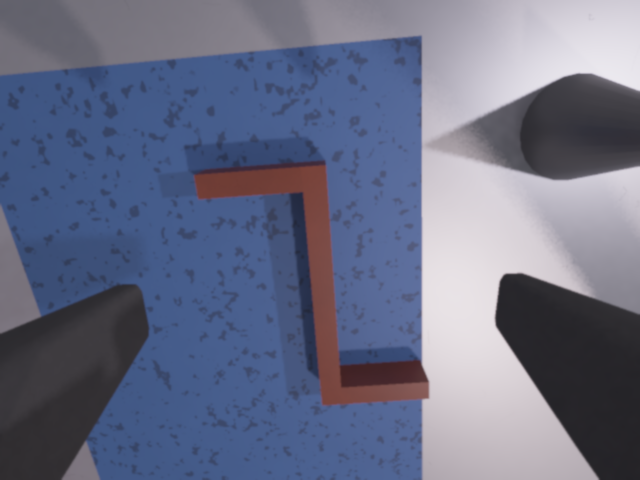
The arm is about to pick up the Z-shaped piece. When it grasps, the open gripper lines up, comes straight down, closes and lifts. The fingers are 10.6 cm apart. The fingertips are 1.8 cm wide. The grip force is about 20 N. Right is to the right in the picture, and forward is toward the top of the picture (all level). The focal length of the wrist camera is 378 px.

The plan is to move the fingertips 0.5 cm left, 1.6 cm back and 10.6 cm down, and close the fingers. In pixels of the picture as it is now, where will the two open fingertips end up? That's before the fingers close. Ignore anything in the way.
[219, 244] and [401, 239]

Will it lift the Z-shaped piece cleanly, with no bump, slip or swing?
No
